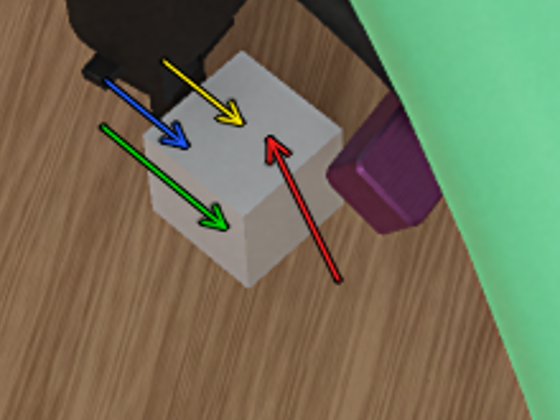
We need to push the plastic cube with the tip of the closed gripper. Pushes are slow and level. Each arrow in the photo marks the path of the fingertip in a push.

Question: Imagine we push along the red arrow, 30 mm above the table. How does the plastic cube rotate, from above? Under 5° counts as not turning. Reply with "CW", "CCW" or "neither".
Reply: CCW
